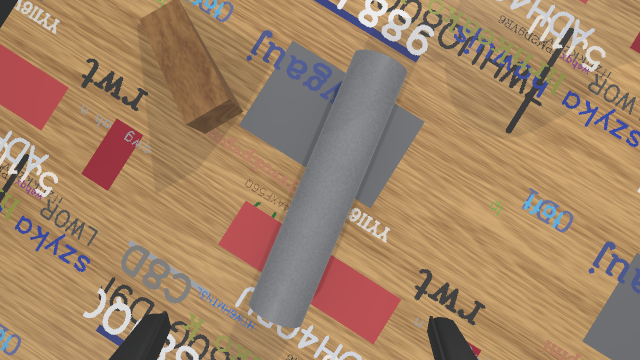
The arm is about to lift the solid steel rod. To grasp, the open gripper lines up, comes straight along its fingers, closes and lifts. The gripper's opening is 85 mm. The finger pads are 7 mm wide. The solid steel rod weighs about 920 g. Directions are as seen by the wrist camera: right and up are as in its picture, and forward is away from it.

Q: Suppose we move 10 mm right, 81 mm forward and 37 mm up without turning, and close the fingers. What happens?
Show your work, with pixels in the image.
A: Open fingertips: [245, 197] and [404, 198]
Their height above the table: 24 mm
Way in: clear.
The fingers overlap it by 10 mm from their tips.
They meet a corner or a slope.
That's too steep for friction to hold.
Answer: It slips out of the fingers as they lift.
